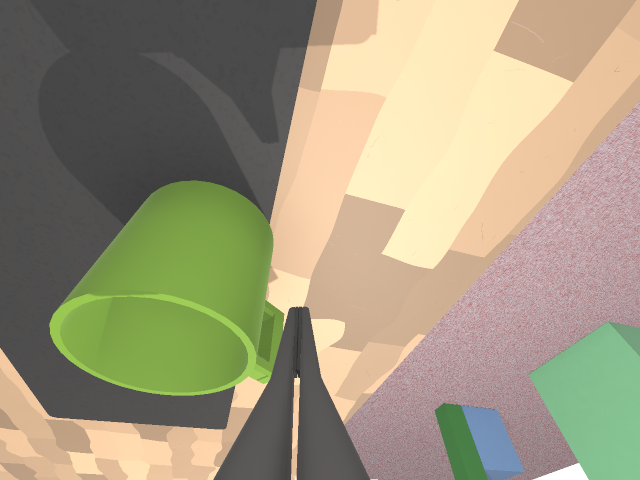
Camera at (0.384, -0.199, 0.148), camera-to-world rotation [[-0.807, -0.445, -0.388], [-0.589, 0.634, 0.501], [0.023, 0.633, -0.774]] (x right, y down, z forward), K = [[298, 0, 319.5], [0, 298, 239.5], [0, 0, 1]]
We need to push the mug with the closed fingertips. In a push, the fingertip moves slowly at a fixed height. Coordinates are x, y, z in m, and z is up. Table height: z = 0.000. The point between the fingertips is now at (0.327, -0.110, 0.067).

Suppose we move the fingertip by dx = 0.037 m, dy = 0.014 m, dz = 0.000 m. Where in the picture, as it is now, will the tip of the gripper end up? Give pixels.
(206, 296)

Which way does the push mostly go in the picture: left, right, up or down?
left

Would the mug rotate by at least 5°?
Yes
